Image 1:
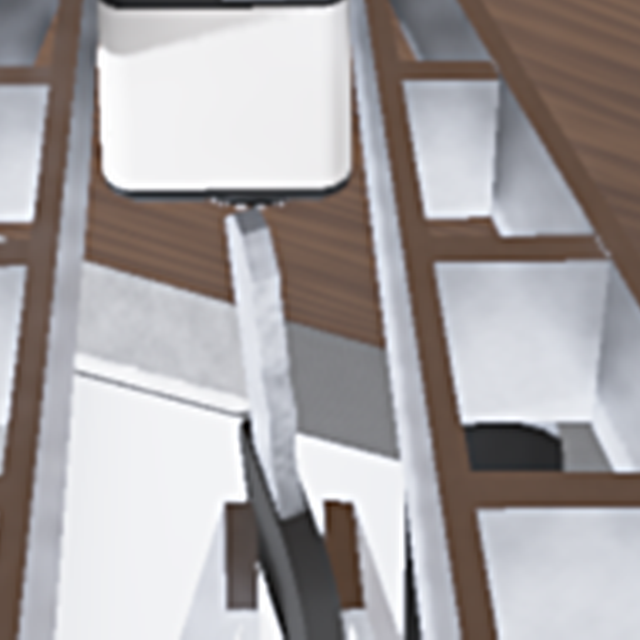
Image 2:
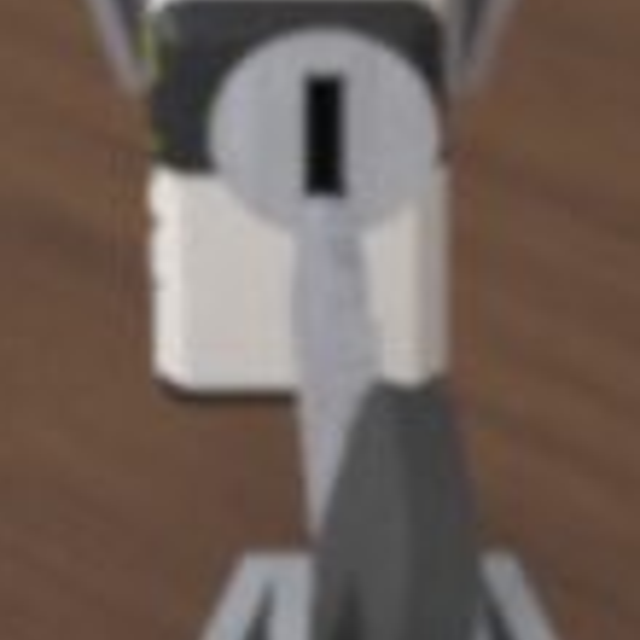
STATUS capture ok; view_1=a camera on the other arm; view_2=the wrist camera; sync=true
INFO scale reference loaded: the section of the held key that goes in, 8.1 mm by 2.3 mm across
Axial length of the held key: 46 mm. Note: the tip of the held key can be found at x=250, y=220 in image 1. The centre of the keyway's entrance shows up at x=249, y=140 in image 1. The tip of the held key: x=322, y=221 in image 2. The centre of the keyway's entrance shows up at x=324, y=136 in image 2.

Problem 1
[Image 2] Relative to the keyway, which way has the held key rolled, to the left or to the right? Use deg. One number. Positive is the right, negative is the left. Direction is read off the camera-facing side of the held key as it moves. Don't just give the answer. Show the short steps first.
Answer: Across its tip, its midline runs from x=303, y=217 to x=340, y=224
Matched to the keyway, that would run from x=302, y=221 to x=341, y=220
So it's rolled about 16° to the right
So: 16

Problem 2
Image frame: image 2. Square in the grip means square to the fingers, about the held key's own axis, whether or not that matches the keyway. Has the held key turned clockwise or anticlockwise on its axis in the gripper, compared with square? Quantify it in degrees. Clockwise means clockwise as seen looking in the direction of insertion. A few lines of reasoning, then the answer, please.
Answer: Across its tip, its midline runs from x=303, y=217 to x=340, y=224
Square in the fingers, that would run from x=302, y=221 to x=341, y=220
So it's rolled about 16° clockwise
So: clockwise, 16°

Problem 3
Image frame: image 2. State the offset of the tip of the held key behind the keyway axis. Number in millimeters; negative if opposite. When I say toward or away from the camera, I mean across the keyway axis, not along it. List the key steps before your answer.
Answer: Image 2: tip at x=322, y=221, keyway at x=324, y=136
Image 1: tip at x=250, y=220, keyway at x=249, y=140
Let g be the gap along the axis, d the offset away from image 2's camera, and s the offset to the right in image 2
s ≈ 0.0 mm
In image 2 it looks 4.9 mm out along the axis: 0.43 g + 0.9 d = 4.9
In image 1 it looks 5.9 mm out along the axis: 0.78 g - 0.62 d - 0.04 s = 5.9
Solving: g = 8.6 mm, d = 1.3 mm
So: 1.3

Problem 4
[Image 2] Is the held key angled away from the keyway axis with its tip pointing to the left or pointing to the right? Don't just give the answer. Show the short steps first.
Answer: Tip at x=322, y=221
30 mm back along its center line: x=365, y=535
If it were straight, that would be at x=312, y=514
The difference has a component of 54.0 px to the right
At about 20.93 px/mm, that's 54.0 / 20.93 = 2.6 mm
Its rear end leans asin(2.6 / 30) = 5° that way, so its tip points to the left
So: left

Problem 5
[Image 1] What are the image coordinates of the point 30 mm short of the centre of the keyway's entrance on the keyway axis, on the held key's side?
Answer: x=255, y=451

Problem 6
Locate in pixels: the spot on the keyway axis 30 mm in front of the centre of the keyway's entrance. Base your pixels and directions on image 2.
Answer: x=315, y=393

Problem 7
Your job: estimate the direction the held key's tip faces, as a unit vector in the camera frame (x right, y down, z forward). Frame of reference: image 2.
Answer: [-0.06, -0.35, 0.94]

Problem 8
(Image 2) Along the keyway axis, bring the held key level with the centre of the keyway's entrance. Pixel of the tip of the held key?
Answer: x=324, y=156

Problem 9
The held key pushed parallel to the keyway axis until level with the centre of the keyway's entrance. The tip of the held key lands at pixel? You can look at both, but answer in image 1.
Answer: x=248, y=129
